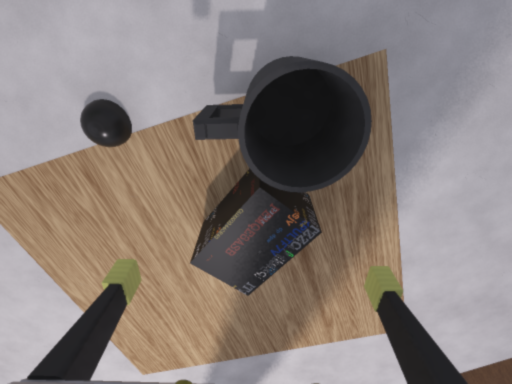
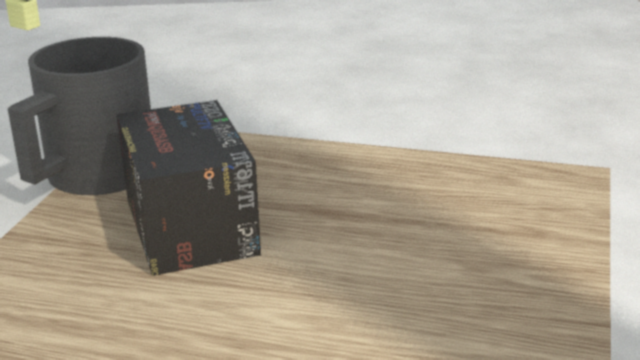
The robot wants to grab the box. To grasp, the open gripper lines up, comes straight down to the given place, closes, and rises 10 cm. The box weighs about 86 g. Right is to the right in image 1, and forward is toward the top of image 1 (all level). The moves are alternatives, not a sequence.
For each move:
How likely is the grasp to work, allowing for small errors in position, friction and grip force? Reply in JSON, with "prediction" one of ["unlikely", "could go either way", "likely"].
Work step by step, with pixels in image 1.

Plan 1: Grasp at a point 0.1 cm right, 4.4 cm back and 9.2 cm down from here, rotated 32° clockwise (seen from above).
Open fingertips: [201, 200] and [305, 257]
Their height above the table: 4.2 cm
Way in: clear.
The fingers overlap it by 1.8 cm from their tips.
Width at the pads: 6.2 cm
Once gripped, the pads press on it about 5° from head-on.
Weight: about 86 g
Center of mass: [253, 226], 0.5 cm horizontally from the middle of where it's gripped
The pads can hold that.
Answer: {"prediction": "likely"}

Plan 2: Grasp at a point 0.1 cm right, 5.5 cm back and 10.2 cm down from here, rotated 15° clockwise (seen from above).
Open fingertips: [199, 218] and [311, 246]
Their height above the table: 3.1 cm
Way in: clear.
The fingers overlap it by 2.9 cm from their tips.
Width at the pads: 6.9 cm
Once gripped, the pads press on it about 20° from head-on.
Weight: about 86 g
Center of mass: [253, 226], 0.6 cm horizontally from the middle of where it's gripped
The pads can hold that.
Answer: {"prediction": "likely"}

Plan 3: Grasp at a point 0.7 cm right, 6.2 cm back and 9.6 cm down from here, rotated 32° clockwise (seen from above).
Open fingertips: [212, 216] and [309, 268]
Their height above the table: 3.7 cm
Way in: clear.
The fingers overlap it by 2.2 cm from their tips.
Width at the pads: 6.1 cm
Once gripped, the pads press on it head-on.
Weight: about 86 g
Center of mass: [253, 226], 0.7 cm horizontally from the middle of where it's gripped
The pads can hold that.
Answer: {"prediction": "likely"}
